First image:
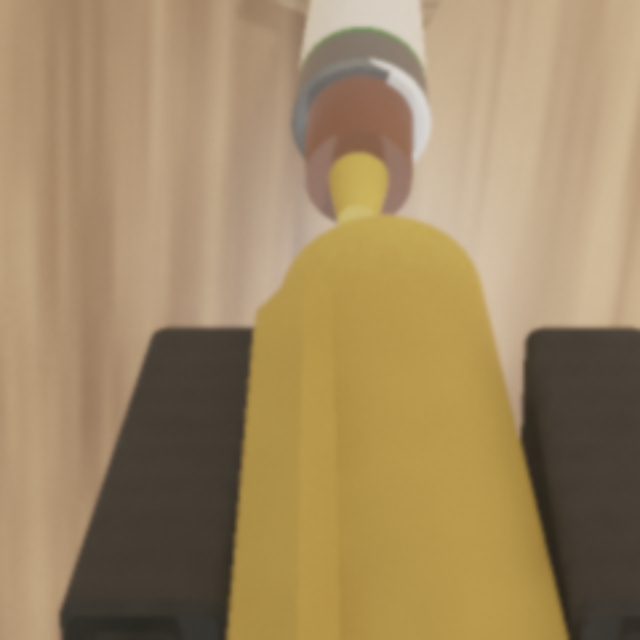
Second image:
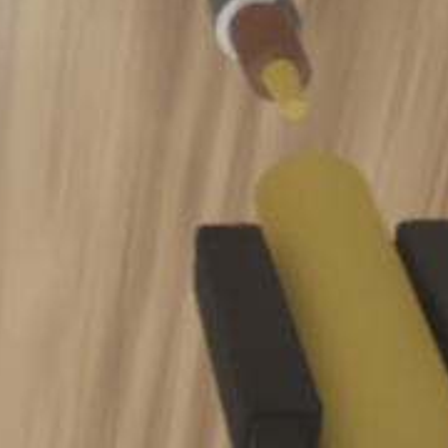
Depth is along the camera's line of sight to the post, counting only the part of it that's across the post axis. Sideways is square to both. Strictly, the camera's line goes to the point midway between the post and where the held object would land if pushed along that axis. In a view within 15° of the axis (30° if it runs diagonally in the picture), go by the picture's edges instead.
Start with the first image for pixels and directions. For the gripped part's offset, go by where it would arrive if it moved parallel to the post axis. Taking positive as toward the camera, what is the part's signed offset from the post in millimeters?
+2 mm

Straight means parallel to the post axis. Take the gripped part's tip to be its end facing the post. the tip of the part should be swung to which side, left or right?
right

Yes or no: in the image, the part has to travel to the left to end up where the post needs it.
Yes
